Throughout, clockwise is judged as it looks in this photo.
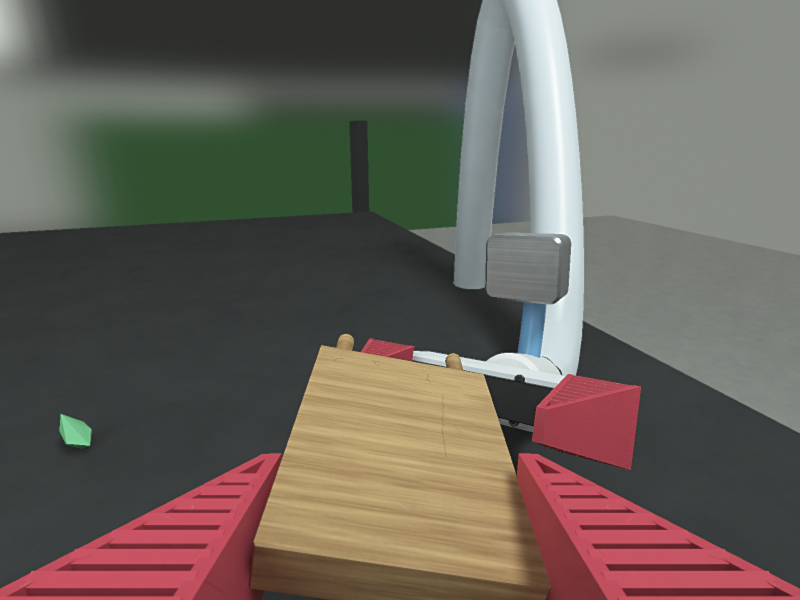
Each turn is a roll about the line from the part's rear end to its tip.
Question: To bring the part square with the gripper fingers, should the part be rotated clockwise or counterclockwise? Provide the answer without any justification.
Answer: Counterclockwise
